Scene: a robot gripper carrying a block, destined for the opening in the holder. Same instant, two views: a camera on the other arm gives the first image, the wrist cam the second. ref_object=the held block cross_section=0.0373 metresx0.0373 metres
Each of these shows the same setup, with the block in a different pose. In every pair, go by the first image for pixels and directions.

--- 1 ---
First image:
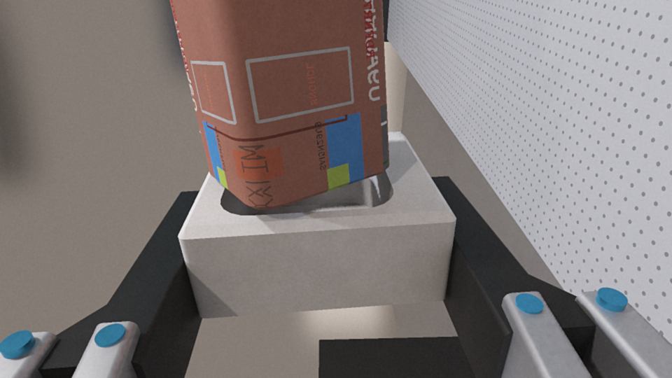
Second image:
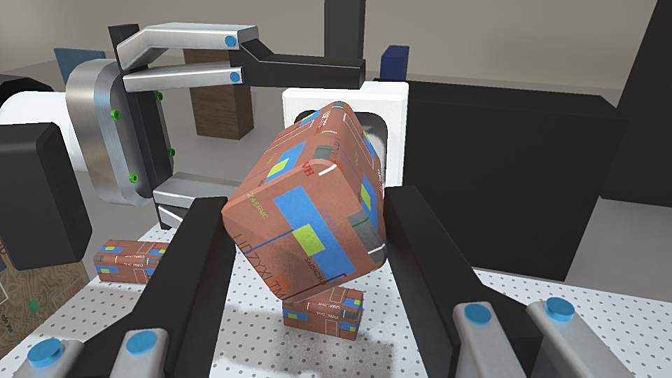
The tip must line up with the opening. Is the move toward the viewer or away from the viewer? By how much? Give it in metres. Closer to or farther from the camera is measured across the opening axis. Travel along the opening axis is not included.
0.0046 m away

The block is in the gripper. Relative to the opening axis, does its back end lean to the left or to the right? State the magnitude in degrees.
3.0° left

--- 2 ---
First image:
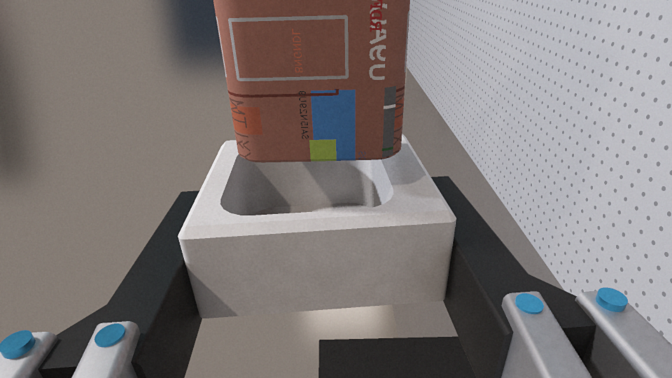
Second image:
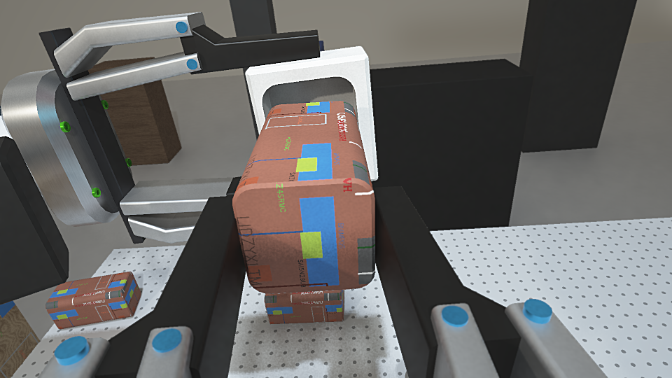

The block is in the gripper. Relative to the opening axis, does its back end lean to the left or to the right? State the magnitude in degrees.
0.2° right
